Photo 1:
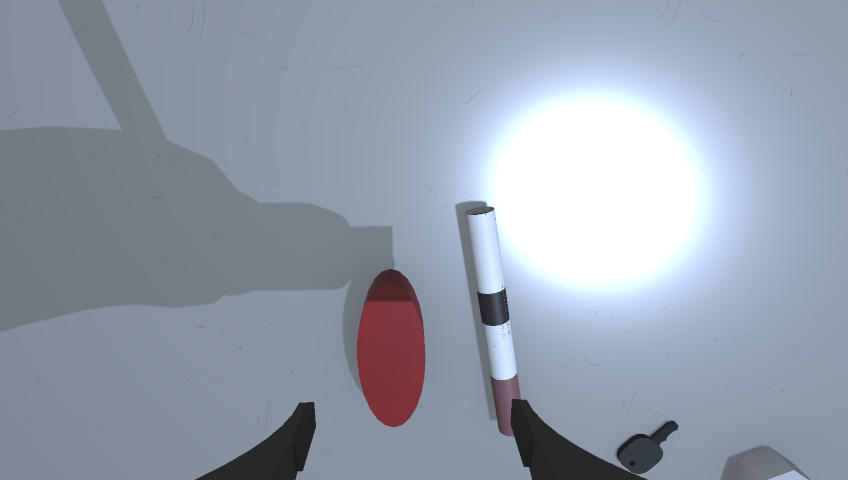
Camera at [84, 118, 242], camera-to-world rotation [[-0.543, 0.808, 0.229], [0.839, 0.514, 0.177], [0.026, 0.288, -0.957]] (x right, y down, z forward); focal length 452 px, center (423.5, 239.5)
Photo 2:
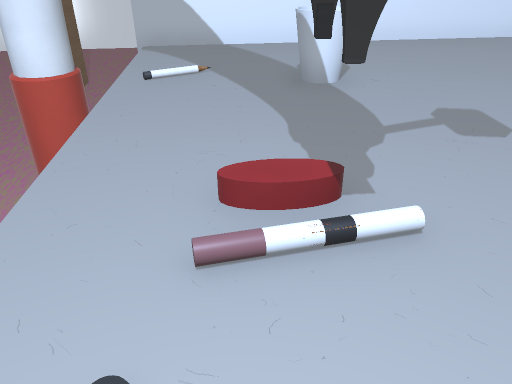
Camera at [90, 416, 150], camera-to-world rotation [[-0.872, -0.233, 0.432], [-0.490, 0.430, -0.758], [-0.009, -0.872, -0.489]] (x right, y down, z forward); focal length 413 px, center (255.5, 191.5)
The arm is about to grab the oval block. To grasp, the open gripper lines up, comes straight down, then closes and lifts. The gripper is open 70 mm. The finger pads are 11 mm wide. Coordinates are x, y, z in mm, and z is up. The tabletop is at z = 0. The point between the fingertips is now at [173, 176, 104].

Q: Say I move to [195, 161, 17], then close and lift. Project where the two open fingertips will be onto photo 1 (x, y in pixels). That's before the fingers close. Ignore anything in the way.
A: [303, 326] and [432, 325]

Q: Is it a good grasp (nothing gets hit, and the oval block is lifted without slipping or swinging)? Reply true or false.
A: true
